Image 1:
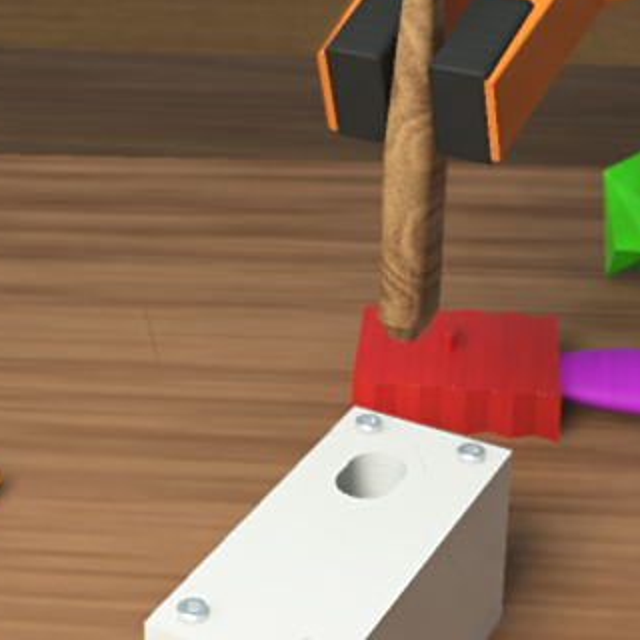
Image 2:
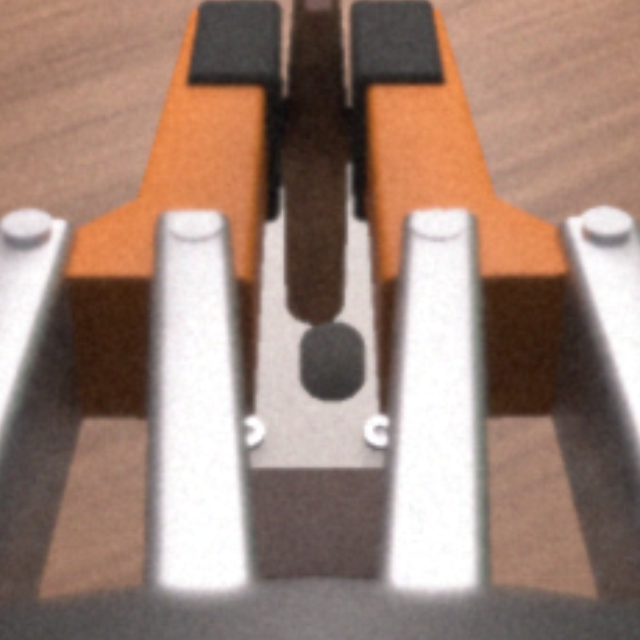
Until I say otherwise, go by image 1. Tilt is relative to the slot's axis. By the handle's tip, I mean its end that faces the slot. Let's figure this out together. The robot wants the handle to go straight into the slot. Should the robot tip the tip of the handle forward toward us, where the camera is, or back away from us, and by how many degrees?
Back away from us, 2 degrees.
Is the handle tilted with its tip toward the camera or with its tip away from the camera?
It's tilted 2° with its tip toward the camera.
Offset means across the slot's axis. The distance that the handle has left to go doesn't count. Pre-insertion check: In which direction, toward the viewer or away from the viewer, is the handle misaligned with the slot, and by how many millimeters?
Away from the viewer, 6.0 mm
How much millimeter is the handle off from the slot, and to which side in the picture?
5.6 mm to the right
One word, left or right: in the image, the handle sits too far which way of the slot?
right
